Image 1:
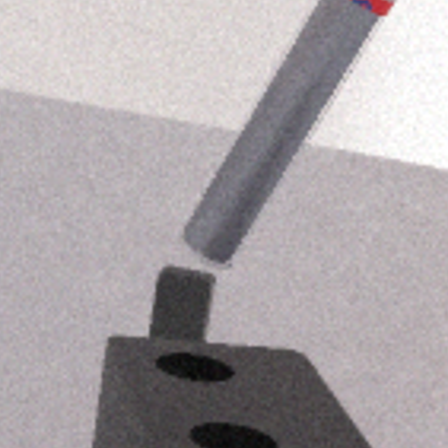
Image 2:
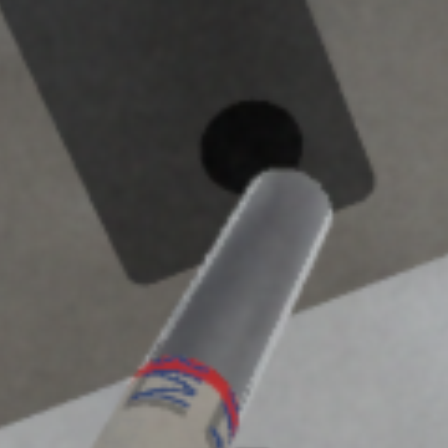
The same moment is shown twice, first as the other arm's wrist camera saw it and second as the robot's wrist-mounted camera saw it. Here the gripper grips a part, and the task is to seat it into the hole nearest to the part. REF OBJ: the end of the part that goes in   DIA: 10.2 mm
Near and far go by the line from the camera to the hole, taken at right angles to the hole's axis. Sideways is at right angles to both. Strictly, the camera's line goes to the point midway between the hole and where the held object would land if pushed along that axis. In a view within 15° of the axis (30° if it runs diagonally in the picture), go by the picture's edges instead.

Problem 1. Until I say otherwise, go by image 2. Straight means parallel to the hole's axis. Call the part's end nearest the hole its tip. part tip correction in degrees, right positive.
-20
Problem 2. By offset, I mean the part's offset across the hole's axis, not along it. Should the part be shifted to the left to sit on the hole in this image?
Yes
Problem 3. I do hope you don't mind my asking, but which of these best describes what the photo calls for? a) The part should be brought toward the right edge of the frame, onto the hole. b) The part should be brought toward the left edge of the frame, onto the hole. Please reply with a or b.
b
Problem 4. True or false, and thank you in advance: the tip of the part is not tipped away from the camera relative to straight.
False
